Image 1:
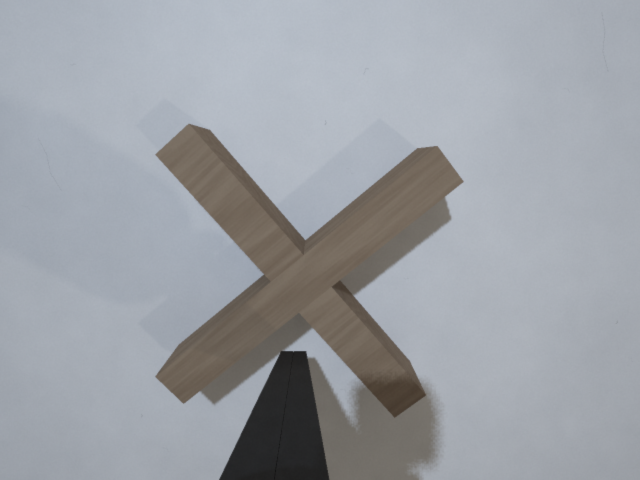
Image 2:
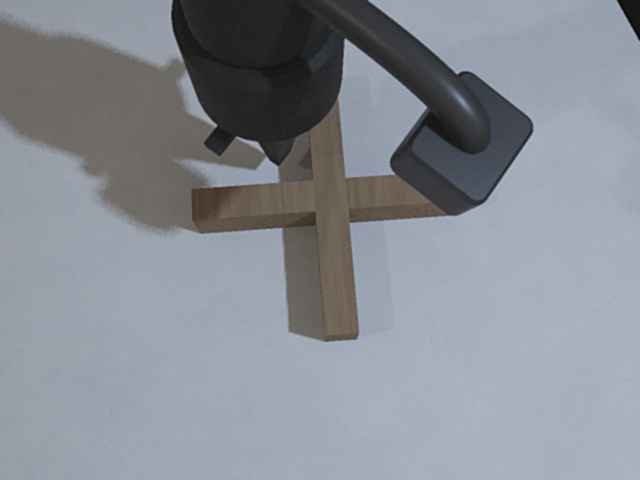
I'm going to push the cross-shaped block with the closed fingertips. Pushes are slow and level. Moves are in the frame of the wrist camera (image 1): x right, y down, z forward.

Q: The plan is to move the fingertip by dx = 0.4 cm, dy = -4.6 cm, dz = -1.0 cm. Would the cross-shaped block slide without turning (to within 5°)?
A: Yes
